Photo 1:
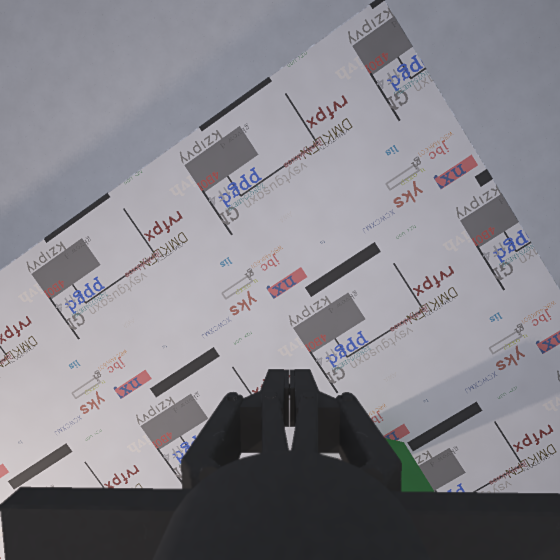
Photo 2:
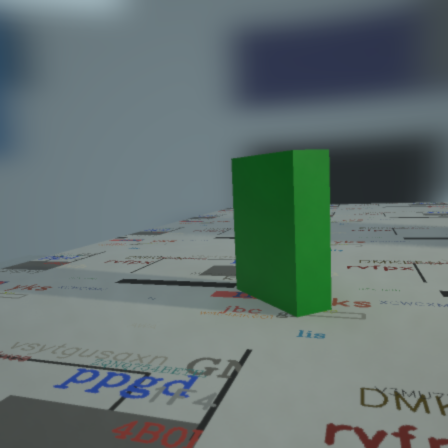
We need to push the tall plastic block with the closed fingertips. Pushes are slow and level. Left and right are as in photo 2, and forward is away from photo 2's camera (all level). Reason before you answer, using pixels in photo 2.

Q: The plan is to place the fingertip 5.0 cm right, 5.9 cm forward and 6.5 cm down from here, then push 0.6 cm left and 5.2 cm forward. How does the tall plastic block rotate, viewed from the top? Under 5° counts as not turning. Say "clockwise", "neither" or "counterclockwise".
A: Center of mass: [277, 227]
Path: [359, 208] to [305, 200]
Looking along the push, its line passes 0.9 cm right of the center of mass.
Pushing on the right turns it counterclockwise.
Answer: counterclockwise
